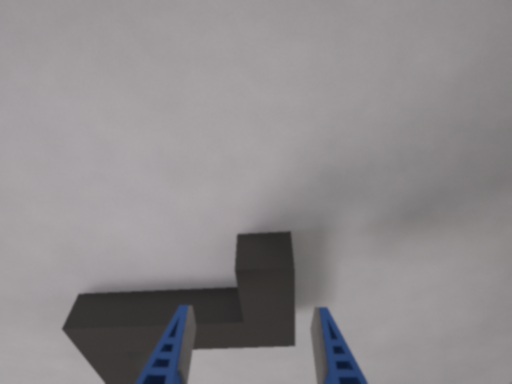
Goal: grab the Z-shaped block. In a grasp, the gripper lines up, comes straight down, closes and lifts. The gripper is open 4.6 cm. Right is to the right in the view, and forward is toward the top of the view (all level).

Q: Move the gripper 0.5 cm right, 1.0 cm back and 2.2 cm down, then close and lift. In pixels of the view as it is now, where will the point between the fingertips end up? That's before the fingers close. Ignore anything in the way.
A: [265, 286]

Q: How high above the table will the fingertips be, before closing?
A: 1.6 cm

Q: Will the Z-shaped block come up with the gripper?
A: Yes.

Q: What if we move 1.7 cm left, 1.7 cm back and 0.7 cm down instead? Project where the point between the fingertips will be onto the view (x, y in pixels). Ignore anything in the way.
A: [215, 324]

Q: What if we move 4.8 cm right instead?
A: [377, 317]
